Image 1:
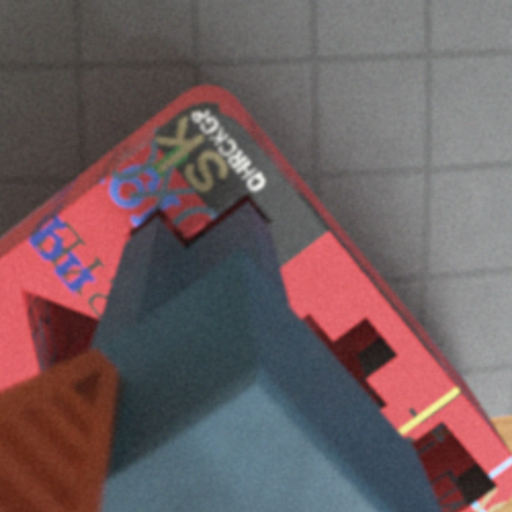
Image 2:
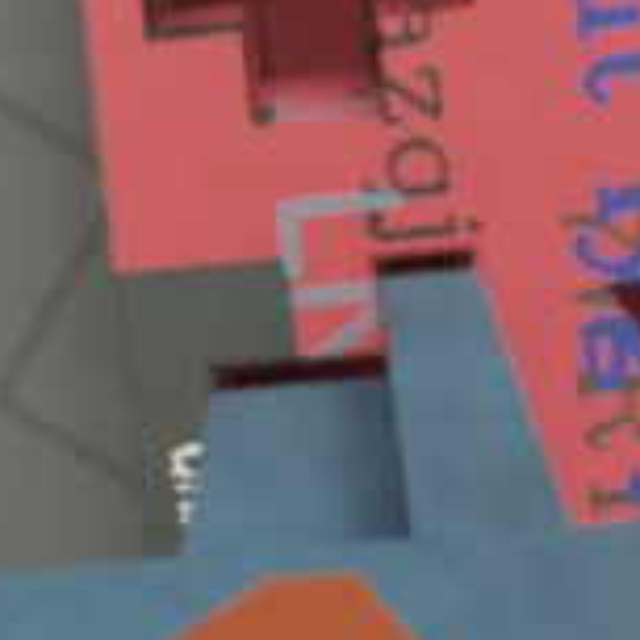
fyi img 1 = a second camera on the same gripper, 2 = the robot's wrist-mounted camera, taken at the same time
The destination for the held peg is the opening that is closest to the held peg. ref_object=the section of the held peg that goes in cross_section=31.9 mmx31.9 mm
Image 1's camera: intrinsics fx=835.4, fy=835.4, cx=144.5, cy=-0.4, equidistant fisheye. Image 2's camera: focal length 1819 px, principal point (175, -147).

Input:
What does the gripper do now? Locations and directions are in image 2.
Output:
It's lined up and straight, so guide it straight in.
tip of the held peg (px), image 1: (210, 252)
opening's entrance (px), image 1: (210, 243)
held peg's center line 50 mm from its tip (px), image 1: (212, 327)
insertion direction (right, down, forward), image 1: [0.07, -0.01, 1.00]
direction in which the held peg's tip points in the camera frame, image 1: [0.07, -0.01, 1.00]
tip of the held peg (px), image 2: (354, 420)
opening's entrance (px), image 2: (352, 399)
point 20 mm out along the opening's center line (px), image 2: (355, 456)
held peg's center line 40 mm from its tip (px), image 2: (362, 557)
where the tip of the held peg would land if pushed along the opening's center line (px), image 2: (352, 399)
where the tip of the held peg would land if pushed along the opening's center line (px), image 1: (210, 243)
